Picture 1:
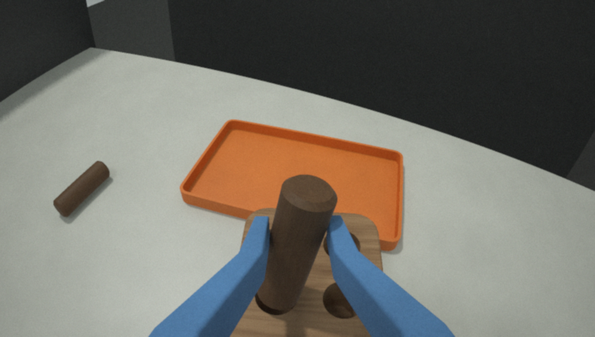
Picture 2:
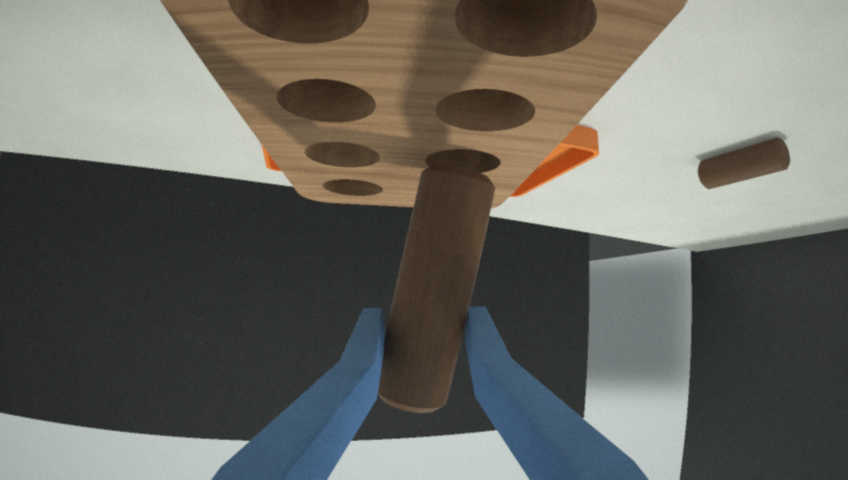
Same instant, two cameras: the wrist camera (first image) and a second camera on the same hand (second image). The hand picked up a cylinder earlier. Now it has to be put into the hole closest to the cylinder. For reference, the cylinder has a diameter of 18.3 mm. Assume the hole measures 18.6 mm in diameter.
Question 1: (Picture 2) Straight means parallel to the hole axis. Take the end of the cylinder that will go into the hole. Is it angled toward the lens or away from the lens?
Toward the lens
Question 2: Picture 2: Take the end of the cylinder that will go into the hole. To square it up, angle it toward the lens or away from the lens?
Away from the lens
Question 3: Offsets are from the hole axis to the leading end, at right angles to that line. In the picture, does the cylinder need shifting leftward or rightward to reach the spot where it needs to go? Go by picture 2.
It needs shifting rightward.
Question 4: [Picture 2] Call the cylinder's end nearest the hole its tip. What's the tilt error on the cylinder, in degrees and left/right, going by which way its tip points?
11° right
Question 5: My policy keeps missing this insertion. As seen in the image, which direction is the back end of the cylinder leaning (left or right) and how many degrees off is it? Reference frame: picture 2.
Left, 11 degrees
